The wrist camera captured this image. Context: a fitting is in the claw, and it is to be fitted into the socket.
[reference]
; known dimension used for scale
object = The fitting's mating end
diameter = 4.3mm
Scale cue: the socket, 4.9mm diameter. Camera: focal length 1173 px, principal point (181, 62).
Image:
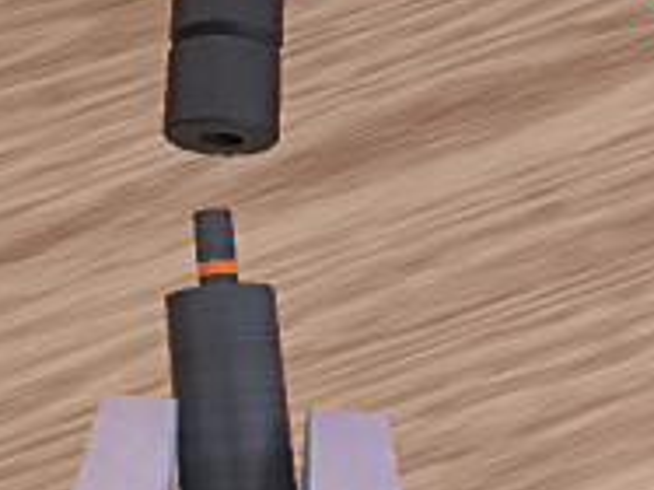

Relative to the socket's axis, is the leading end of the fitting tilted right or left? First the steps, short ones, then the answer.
Leading end at (212, 212)
20 mm back along its center line: (230, 403)
If it were straight, that would be at (201, 402)
The difference has a component of 28.6 px right
At about 9.76 px/mm, that's 28.6 / 9.76 = 2.9 mm
Its rear end leans asin(2.9 / 20) = 8° that way, so its leading end points left
=> left
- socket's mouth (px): (220, 140)
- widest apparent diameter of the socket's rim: 44 px
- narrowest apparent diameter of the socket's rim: 14 px
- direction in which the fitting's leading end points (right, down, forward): [-0.08, -0.93, 0.35]
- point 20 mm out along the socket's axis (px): (210, 323)
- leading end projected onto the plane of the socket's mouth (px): (215, 143)
